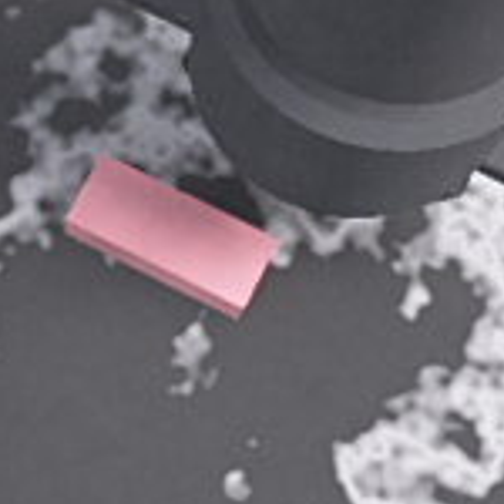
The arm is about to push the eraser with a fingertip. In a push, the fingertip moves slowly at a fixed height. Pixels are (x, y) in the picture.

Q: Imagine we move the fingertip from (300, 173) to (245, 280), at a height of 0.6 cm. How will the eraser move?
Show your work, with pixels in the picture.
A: In the picture, it goes mostly down.
The center of mass is at (170, 236).
The push's line passes right of the center of mass.
Pushing down, right of the center of mass, turns it clockwise.
Answer: It slides, and turns clockwise by about 35° (seen from above).
